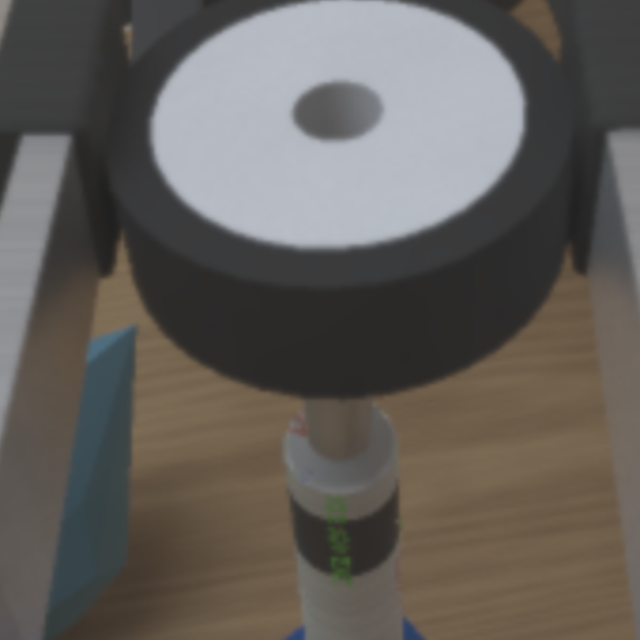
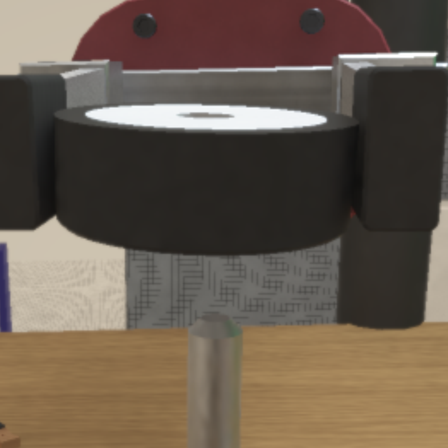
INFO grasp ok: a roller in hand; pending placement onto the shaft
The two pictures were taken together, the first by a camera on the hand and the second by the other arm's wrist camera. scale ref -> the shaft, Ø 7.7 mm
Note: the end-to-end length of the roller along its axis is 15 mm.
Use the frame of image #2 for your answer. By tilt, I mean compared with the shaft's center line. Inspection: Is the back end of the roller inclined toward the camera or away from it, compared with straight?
The back end is inclined 2° toward the camera.
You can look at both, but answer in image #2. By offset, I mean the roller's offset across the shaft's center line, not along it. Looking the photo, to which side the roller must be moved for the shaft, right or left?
Right
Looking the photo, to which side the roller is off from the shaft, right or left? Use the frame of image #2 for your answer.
Left
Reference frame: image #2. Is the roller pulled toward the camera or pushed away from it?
pushed
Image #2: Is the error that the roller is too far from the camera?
Yes
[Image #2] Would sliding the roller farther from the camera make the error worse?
Yes
